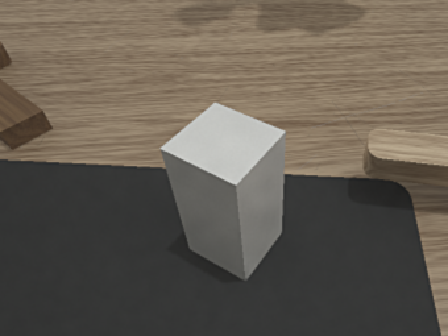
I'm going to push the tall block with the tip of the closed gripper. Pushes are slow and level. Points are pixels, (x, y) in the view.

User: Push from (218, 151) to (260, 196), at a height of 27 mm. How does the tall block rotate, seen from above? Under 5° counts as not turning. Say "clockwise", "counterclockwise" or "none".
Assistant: clockwise
